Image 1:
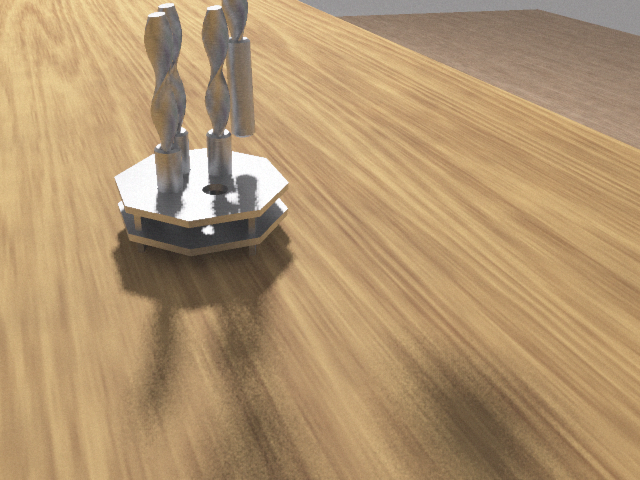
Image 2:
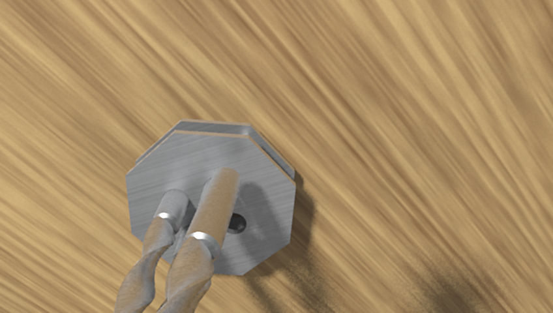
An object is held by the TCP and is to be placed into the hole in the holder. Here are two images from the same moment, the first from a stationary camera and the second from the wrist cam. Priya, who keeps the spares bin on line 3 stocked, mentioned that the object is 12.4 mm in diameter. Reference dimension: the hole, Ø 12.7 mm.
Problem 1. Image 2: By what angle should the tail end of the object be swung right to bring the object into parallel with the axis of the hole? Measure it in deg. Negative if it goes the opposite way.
+4
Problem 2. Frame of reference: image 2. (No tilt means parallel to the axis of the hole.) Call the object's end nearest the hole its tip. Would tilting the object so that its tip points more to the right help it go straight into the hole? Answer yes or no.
no
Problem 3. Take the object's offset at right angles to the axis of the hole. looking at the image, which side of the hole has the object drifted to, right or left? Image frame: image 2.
left
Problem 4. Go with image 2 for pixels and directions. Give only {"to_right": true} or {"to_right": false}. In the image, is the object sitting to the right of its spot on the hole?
{"to_right": false}
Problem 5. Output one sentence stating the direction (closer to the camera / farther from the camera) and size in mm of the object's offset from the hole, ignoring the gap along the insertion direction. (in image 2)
The object is 33.7 mm closer to the camera.
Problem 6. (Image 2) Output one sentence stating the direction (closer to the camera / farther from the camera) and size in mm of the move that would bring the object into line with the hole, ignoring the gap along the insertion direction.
Move it 33.7 mm farther from the camera.
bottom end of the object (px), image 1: [243, 134]
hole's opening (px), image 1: [215, 189]
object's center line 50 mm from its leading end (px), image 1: [236, 33]
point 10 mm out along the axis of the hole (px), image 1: [214, 170]
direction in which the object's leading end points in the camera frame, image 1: [0.01, 0.88, 0.47]
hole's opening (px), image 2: [233, 223]
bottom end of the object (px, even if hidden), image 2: [227, 179]
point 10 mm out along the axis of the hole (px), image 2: [231, 236]
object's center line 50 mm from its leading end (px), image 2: [198, 255]
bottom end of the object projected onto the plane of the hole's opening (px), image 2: [231, 161]
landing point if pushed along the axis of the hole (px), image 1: [243, 163]
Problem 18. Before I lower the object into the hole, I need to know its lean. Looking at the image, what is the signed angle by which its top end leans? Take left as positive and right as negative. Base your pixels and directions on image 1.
3°
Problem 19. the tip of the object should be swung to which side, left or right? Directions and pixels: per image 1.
left
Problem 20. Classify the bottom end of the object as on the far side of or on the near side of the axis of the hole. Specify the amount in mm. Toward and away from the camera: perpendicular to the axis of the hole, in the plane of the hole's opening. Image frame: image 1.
far side, 31.0 mm
